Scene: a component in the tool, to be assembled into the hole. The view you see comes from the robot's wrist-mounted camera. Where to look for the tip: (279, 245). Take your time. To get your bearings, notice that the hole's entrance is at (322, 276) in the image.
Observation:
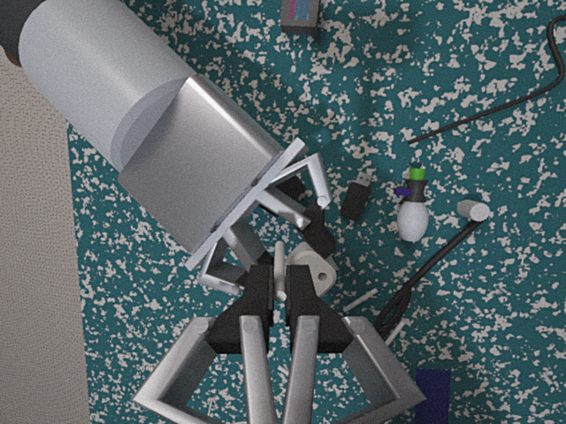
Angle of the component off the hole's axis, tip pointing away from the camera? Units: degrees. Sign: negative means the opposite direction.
-6
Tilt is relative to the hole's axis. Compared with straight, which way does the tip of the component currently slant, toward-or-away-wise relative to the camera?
Toward the camera
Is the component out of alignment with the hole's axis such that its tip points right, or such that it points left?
left
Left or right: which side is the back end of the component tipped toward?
Right
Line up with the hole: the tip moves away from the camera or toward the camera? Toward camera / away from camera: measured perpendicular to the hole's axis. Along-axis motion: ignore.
away
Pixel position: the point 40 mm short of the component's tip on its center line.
(279, 294)
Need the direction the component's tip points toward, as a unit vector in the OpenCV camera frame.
[-0.01, -0.32, 0.95]
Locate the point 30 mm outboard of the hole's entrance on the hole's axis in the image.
(324, 308)
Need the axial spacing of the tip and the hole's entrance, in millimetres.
3.0 mm
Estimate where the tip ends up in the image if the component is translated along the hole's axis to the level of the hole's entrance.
(280, 243)
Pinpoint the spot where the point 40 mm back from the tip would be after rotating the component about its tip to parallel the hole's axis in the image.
(266, 281)
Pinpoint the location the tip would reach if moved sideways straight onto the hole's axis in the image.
(322, 279)
